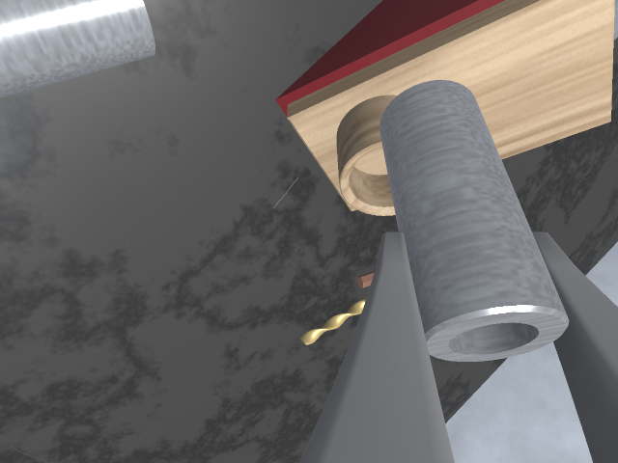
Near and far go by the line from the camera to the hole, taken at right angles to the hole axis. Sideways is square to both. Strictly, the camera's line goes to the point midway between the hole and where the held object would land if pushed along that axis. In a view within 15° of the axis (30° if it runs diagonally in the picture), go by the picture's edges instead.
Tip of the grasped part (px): (427,122)
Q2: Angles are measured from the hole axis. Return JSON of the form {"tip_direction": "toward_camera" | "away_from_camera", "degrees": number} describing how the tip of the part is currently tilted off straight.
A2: {"tip_direction": "toward_camera", "degrees": 4}
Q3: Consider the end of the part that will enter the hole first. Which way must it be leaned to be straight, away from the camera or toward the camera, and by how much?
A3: Away from the camera, 4°
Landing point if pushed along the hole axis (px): (424,112)
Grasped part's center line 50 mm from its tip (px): (485,317)
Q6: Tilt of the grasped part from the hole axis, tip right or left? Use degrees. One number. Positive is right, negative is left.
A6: 0
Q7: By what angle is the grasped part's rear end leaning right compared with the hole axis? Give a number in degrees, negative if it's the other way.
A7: 0
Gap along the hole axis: 3.7 mm
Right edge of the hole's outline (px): (434,171)
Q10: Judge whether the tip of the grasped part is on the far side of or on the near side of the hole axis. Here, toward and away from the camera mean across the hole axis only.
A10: Near side
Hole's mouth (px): (391,182)
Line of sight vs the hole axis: 45 deg
